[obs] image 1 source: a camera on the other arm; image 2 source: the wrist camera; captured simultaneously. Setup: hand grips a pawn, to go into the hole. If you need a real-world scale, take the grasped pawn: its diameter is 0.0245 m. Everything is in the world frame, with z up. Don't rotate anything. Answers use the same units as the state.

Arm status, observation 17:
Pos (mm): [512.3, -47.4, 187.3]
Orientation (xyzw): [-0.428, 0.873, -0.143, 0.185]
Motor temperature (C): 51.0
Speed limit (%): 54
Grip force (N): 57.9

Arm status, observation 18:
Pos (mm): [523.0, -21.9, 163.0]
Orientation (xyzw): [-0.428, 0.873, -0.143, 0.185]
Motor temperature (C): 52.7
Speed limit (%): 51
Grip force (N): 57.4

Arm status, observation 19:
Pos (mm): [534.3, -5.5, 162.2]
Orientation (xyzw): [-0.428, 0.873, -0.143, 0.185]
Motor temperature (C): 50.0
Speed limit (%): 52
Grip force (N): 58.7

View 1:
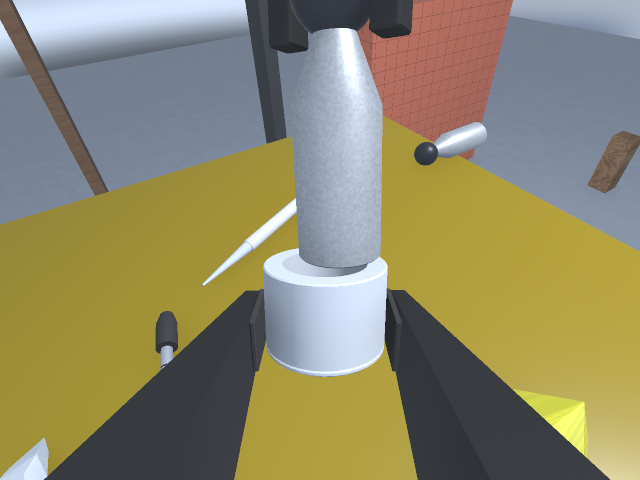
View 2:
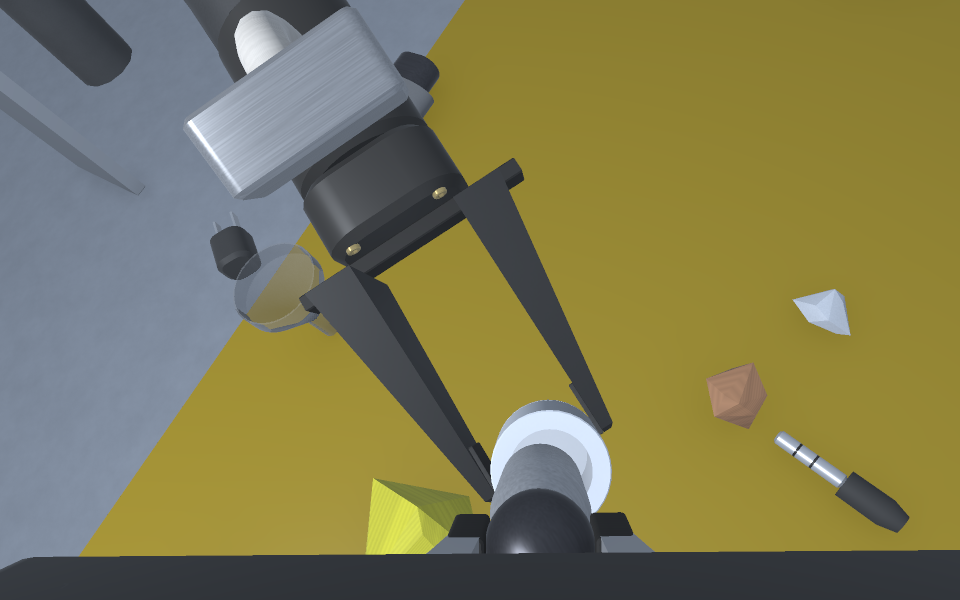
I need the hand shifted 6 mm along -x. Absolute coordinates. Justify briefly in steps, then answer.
Now at [534.3, -5.5, 162.2]
Move by [-6.0, 0.0, 0.0]
x: 534.3 - 6.0 = 528.3
y: -5.5 + 0.0 = -5.5
z: 162.2 + 0.0 = 162.2
So: [528.3, -5.5, 162.2]
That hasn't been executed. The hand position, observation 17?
[512.3, -47.4, 187.3]
